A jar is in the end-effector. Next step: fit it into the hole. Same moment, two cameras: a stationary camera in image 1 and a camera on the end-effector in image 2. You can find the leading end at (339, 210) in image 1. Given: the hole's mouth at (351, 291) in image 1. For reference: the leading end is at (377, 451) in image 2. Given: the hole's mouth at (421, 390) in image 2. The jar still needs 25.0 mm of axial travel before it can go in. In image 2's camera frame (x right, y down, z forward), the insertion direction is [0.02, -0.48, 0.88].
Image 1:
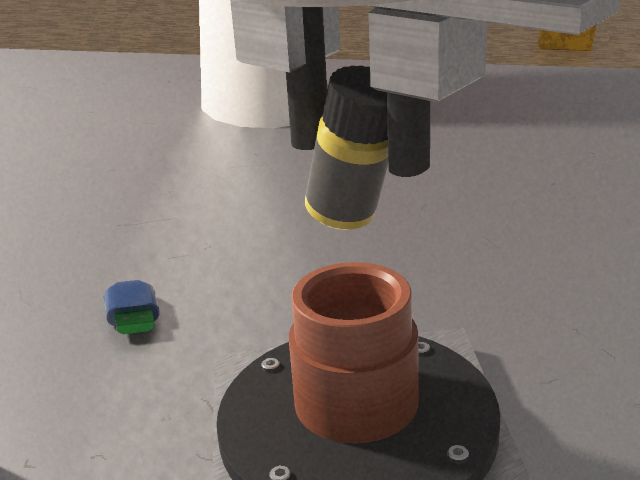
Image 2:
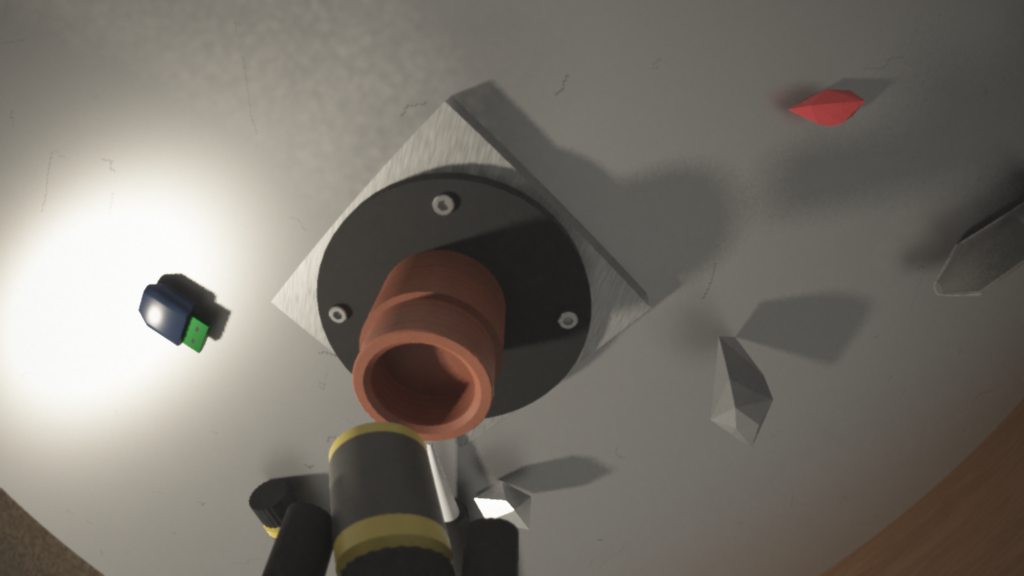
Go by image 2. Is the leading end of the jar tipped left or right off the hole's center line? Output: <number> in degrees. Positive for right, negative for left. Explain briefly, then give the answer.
Leading end at (377, 451)
30 mm back along its center line: (395, 569)
If it were straight, that would be at (344, 567)
The difference has a component of 49.7 px right
At about 5.68 px/mm, that's 49.7 / 5.68 = 8.8 mm
Its rear end leans asin(8.8 / 30) = 17° that way, so its leading end points left
=> -17
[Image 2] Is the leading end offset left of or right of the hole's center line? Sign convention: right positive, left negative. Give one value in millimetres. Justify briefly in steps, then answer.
Leading end at (377, 451), hole at (421, 390)
Gap along the axis ≈ 25.0 mm
Pushed straight in, it lands at (398, 381)
Its miss has a component of 24.4 px left
Scale that way ≈ 3.94 px/mm
Offset = 24.4 / 3.94 = 6.2 mm
=> -6.2
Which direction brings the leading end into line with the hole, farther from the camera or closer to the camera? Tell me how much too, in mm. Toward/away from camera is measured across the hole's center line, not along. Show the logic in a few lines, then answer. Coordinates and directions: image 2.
Image 2: leading end at (377, 451), hole at (421, 390)
Image 1: leading end at (339, 210), hole at (351, 291)
Let g be the gap along the axis, d the offset away from image 2's camera, and s the offset to the right in image 2
s ≈ -6.2 mm
In image 2 it looks 15.2 mm out along the axis: 0.65 g + 0.76 d + 0.03 s = 15.2
In image 1 it looks 24.2 mm out along the axis: 0.85 g - 0.29 d - 0.45 s = 24.2
Solving: g = 24.8 mm, d = -1.0 mm
=> 1.0 mm farther
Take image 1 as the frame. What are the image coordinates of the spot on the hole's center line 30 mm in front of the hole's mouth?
(347, 203)
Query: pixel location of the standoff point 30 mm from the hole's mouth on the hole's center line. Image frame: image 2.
(400, 479)
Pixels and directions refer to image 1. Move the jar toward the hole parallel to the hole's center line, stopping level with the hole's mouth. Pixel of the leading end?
(342, 282)
